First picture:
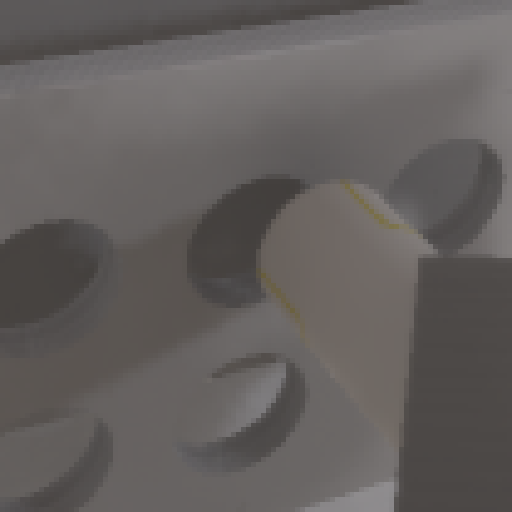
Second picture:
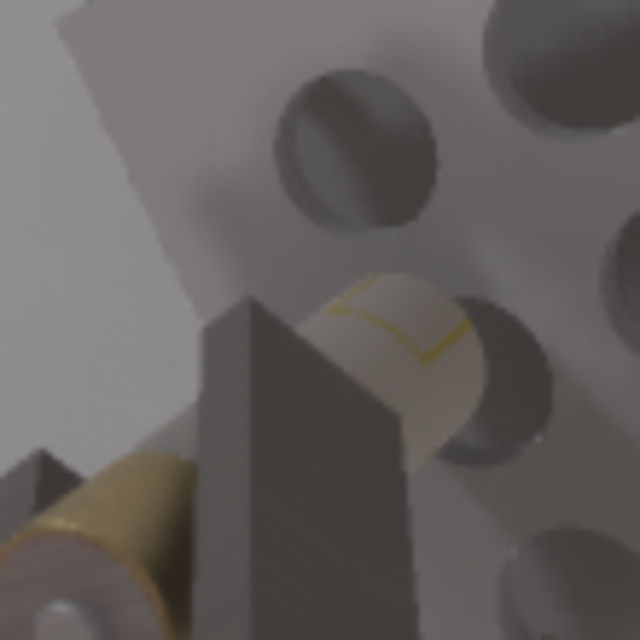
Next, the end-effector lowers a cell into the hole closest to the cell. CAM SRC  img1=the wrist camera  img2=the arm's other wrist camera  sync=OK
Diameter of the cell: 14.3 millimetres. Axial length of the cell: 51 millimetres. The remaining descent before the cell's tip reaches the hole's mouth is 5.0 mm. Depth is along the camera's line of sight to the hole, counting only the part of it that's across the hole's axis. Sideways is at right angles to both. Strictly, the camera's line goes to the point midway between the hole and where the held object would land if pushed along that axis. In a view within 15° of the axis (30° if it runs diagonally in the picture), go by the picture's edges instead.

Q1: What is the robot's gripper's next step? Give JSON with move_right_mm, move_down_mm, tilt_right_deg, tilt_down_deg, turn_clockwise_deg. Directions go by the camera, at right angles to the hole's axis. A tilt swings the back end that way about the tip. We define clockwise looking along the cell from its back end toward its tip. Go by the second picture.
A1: {"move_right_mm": 3.7, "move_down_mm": 3.3, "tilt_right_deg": 5, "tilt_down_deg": -4, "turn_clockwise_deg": 0}
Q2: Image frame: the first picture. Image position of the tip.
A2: (324,247)
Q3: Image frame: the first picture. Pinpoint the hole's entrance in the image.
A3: (257,242)
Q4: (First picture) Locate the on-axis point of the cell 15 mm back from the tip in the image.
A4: (396,324)
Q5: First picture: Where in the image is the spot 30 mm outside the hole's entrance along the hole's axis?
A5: (403,437)
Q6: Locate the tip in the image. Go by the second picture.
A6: (406,355)
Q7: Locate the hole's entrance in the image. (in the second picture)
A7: (466,381)
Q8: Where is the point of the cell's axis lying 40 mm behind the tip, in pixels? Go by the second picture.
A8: (159,564)
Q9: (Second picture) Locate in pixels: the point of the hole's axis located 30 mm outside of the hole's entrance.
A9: (340,509)
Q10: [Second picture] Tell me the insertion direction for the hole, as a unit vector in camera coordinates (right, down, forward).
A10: [0.43, -0.11, 0.90]
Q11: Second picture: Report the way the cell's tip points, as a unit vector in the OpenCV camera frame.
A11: [0.51, -0.17, 0.85]
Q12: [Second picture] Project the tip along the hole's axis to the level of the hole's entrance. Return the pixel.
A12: (425,338)
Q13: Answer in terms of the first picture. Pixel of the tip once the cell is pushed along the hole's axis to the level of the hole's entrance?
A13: (301,219)
